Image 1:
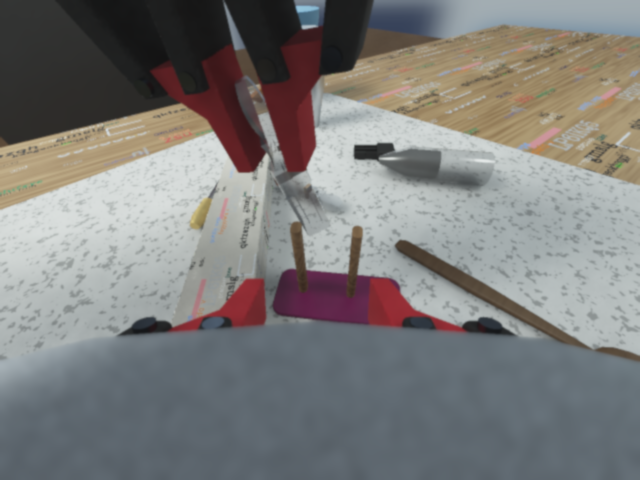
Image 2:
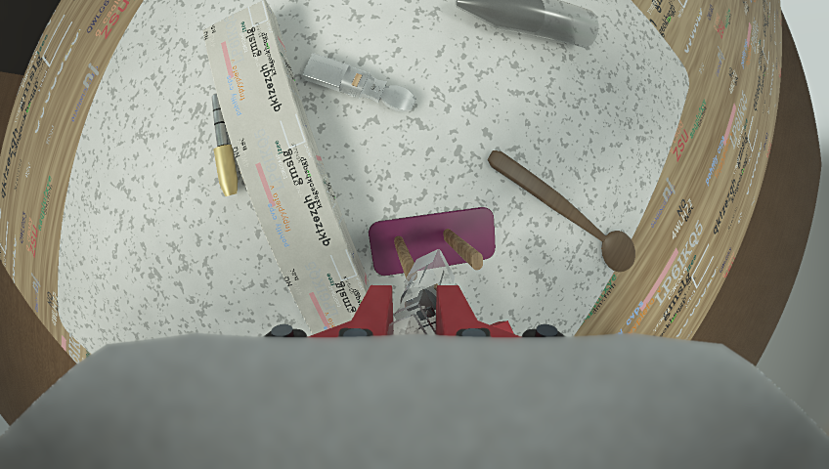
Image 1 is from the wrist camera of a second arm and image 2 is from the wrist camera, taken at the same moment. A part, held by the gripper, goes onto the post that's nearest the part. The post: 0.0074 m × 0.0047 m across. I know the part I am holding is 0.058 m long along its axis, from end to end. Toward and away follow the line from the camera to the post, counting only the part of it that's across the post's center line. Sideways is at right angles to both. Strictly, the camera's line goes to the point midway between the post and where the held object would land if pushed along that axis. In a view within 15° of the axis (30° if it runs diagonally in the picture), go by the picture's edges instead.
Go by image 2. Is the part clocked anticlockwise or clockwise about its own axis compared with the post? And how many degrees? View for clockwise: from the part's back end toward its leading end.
anticlockwise, 23 degrees

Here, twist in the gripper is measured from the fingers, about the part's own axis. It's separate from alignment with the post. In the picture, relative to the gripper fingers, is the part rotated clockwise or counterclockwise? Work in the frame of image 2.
It's rotated counterclockwise.

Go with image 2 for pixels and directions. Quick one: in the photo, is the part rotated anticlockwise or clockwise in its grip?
It's rotated anticlockwise in its grip.

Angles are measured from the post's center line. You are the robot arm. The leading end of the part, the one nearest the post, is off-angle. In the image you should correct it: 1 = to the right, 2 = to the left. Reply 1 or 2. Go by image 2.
2

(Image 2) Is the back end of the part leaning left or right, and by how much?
Left, 19°

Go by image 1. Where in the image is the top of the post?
(295, 226)

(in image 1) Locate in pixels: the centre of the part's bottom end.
(316, 222)

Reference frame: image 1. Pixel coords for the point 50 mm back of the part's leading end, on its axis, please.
(255, 107)

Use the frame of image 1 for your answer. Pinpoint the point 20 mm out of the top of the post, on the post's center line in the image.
(290, 189)

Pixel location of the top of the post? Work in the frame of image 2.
(411, 272)

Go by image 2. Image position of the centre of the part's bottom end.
(435, 268)

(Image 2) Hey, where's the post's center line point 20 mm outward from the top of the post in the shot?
(419, 292)

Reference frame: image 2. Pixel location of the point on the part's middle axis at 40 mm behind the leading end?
(415, 324)

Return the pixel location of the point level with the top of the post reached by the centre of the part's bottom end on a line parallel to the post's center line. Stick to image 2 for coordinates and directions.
(434, 266)

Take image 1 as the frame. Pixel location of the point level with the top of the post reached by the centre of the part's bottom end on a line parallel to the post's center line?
(316, 227)

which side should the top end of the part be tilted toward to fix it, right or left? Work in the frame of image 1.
right

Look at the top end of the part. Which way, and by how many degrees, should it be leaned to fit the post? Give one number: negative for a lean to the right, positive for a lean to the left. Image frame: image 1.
-19°
